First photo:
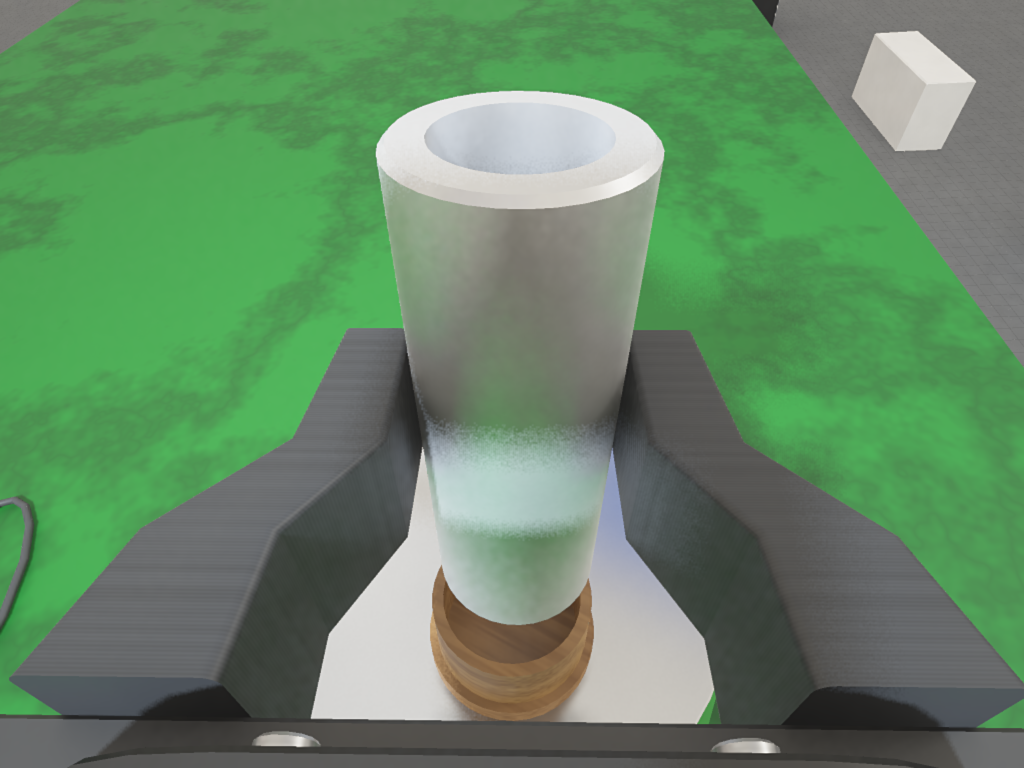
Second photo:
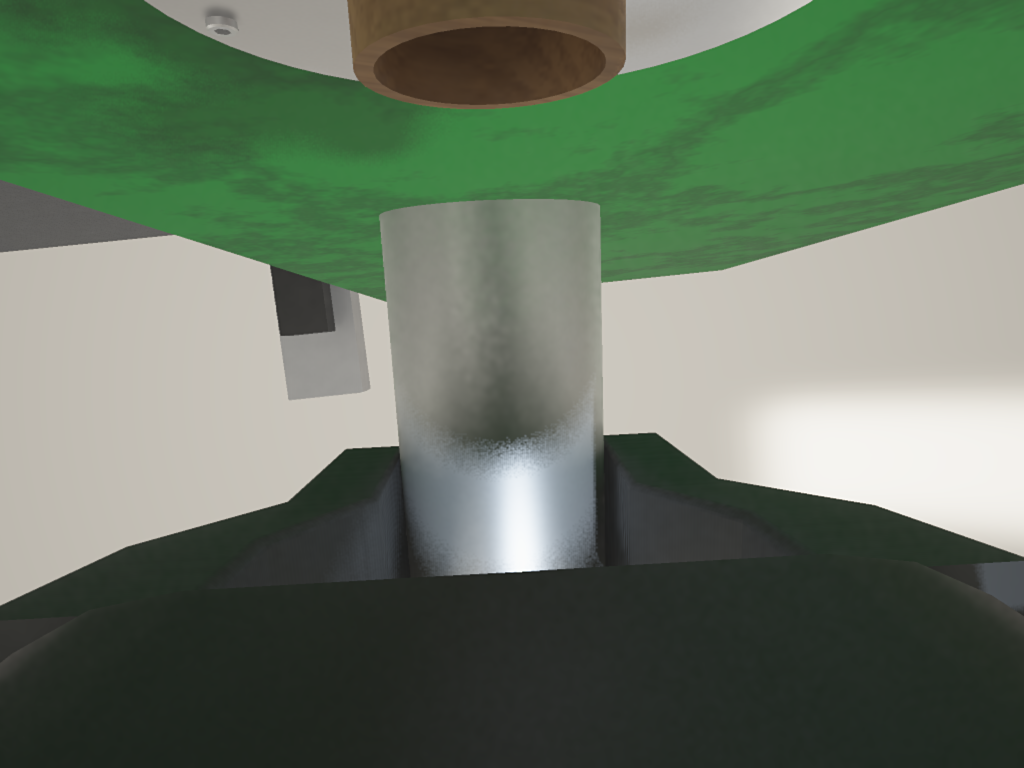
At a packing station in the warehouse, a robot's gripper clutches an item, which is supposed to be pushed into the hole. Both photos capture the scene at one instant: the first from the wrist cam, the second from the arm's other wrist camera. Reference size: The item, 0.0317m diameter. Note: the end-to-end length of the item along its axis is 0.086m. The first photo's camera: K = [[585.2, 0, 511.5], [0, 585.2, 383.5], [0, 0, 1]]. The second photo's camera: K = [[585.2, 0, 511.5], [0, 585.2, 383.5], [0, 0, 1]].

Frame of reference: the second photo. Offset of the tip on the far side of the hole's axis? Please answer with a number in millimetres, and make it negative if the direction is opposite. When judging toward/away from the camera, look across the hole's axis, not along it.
-0.3
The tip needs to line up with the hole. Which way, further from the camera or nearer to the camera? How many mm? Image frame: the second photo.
0.3 mm further
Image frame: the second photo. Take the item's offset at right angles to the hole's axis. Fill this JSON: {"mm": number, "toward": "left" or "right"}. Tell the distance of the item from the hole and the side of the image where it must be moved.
{"mm": 1.0, "toward": "right"}
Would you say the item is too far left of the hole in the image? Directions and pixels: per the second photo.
Yes
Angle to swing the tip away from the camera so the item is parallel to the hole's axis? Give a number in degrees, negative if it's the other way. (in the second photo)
0.0
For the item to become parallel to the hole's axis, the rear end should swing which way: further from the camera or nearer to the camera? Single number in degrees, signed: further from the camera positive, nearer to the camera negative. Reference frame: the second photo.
0.0
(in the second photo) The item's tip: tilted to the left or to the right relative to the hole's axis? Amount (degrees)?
0.1° left
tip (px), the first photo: [516, 551]
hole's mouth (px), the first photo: [511, 593]
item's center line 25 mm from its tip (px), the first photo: [517, 478]
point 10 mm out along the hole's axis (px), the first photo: [512, 571]
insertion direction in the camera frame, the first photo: [0.00, 0.73, 0.68]
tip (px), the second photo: [490, 212]
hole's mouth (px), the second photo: [490, 73]
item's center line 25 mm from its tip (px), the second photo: [498, 380]
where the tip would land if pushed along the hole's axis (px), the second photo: [483, 72]
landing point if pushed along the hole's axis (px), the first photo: [516, 594]
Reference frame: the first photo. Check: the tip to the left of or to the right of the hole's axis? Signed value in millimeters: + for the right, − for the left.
+1.0
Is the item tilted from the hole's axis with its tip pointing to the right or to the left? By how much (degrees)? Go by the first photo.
0.1° right
